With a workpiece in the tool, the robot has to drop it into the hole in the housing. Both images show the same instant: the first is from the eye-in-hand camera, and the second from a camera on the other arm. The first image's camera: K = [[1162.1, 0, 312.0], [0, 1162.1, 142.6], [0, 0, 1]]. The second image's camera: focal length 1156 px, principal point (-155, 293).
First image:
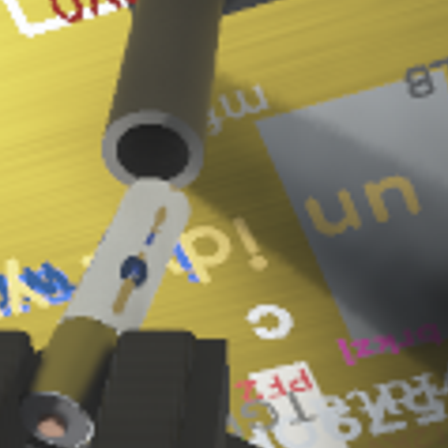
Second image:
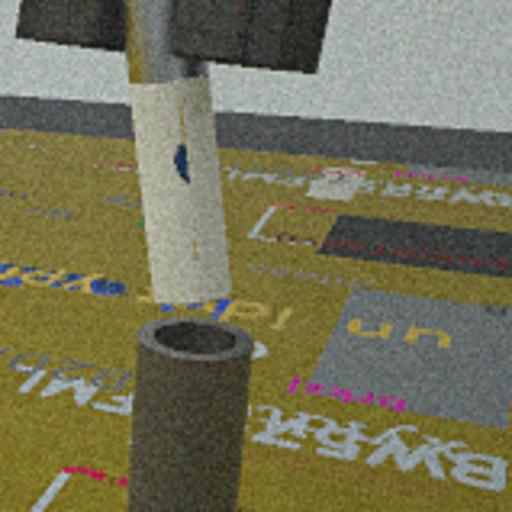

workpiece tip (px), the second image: (192, 296)

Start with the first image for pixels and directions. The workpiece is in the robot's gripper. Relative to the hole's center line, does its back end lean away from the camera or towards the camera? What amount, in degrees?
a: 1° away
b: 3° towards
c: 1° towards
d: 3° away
d

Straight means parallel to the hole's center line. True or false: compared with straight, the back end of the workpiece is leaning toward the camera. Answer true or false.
false
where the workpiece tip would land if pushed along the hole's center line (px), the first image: (163, 172)
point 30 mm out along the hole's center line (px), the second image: (211, 134)
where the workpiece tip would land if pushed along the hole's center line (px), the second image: (188, 348)
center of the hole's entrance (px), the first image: (152, 153)
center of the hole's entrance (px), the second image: (194, 337)
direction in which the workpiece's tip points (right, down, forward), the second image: [0.17, 0.96, 0.21]

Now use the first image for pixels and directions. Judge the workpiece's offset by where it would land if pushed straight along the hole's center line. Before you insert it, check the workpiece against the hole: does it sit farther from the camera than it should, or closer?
Farther

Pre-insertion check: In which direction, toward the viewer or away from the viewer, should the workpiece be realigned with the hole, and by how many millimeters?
Toward the viewer, 3.5 mm
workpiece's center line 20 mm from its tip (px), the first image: (116, 291)
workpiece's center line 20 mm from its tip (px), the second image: (177, 155)
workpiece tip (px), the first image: (158, 203)
